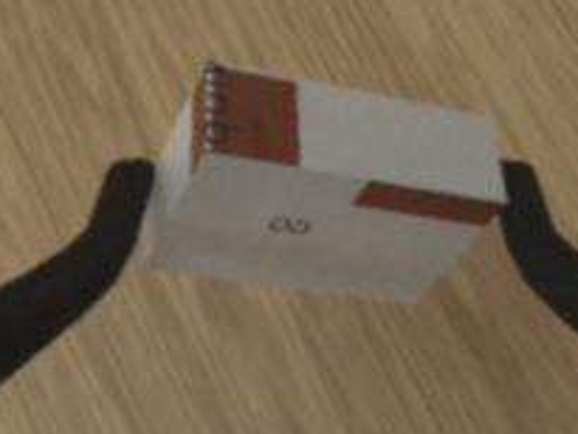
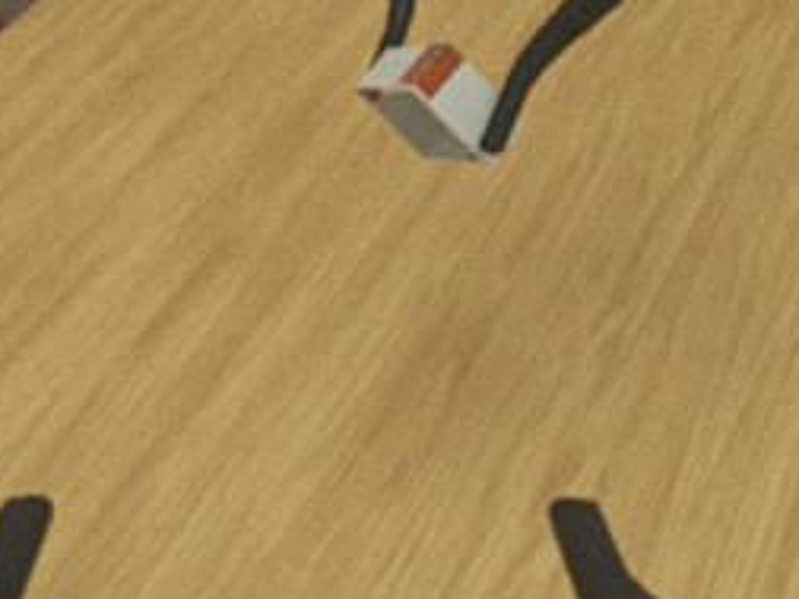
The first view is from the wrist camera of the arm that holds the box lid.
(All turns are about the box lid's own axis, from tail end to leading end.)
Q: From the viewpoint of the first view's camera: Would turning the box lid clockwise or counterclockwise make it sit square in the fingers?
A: counterclockwise

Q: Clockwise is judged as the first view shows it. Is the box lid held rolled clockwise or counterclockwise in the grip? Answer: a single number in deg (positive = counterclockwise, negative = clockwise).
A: -21

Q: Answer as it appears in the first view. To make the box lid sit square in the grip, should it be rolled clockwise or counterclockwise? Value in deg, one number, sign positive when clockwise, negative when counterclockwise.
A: -21

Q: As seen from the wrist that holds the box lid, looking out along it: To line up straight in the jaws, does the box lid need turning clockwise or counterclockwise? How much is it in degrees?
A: counterclockwise, 21°
